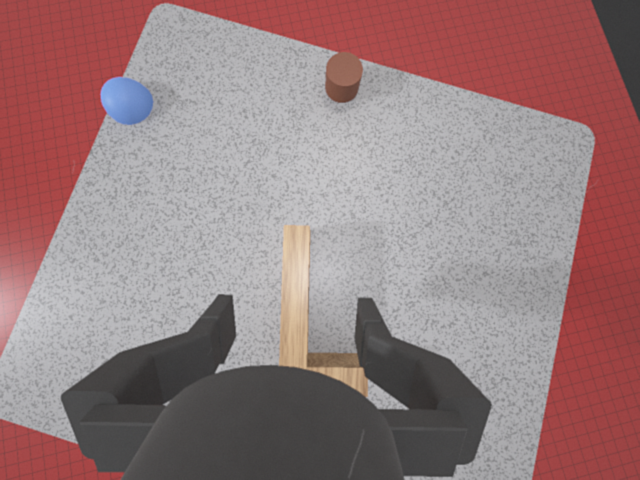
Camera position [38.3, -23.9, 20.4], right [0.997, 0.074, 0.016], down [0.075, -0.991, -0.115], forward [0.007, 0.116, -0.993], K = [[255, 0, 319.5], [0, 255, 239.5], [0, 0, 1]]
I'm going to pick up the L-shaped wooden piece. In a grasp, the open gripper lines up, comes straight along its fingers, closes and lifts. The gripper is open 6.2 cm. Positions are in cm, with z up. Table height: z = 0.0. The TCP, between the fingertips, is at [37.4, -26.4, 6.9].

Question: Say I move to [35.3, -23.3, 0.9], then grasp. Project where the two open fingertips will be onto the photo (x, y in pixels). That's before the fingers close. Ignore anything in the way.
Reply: [236, 258] and [317, 260]

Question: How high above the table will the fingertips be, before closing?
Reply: 0.9 cm

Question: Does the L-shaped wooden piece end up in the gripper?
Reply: Yes.

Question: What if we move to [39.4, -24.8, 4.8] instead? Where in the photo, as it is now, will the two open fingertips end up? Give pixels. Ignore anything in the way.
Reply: [282, 285] and [384, 287]

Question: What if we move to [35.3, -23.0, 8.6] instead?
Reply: [187, 242] and [321, 246]

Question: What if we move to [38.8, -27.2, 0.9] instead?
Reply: [277, 314] and [360, 315]

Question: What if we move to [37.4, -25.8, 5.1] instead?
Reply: [245, 299] and [351, 301]

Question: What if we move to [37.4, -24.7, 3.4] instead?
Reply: [254, 278] and [349, 281]

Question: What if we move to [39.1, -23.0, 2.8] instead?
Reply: [284, 255] and [374, 257]

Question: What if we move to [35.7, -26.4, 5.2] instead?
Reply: [215, 308] and [322, 311]
